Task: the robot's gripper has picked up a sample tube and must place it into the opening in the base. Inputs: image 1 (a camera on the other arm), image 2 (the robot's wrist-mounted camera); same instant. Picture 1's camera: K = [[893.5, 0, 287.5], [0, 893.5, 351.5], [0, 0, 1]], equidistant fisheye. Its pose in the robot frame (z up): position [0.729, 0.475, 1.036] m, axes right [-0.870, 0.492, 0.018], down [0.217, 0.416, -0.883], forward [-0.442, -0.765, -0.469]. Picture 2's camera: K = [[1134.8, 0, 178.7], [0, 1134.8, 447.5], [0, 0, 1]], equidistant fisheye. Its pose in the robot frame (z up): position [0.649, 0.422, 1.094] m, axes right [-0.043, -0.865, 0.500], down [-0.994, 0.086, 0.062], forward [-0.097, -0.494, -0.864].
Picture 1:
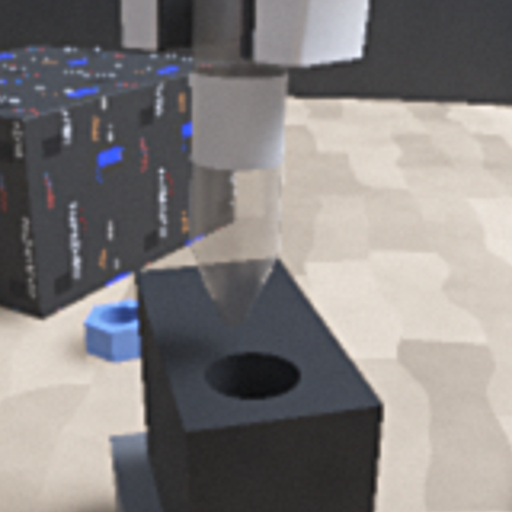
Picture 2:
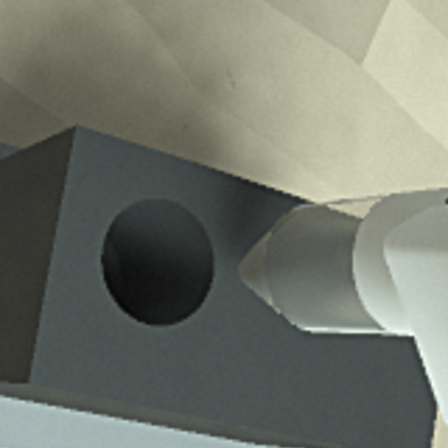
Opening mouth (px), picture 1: (252, 375)
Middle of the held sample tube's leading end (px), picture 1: (233, 321)
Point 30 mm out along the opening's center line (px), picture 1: (252, 228)
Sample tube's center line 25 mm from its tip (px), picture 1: (236, 202)
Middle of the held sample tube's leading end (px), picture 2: (250, 270)
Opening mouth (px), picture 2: (159, 262)
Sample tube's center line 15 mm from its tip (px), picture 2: (314, 267)
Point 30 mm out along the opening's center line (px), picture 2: (278, 243)
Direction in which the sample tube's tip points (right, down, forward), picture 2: [-0.52, -0.10, 0.85]
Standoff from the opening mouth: 6 mm
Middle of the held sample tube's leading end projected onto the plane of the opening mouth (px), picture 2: (228, 273)
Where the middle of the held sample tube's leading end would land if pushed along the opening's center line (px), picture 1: (233, 348)

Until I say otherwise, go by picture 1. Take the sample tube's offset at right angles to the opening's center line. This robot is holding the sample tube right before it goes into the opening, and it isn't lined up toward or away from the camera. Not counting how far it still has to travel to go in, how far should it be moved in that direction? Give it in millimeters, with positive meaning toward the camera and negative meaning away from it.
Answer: +11 mm

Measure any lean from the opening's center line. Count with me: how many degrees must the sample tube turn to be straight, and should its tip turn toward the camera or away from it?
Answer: 2.1 degrees, away from the camera.

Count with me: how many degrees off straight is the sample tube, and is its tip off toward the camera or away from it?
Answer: 2.1 degrees, toward the camera.

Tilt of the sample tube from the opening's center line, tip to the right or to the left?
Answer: Left

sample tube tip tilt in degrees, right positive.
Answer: -1.6
